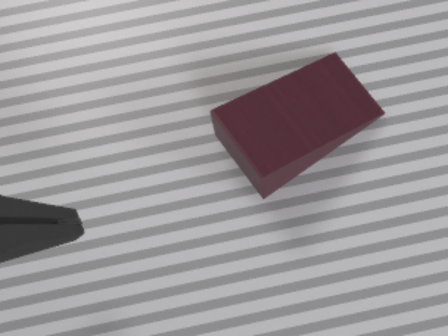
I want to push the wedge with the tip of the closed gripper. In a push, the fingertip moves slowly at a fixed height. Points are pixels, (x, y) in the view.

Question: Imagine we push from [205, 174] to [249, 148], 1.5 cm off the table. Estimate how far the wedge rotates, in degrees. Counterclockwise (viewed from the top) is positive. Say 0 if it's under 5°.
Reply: 0
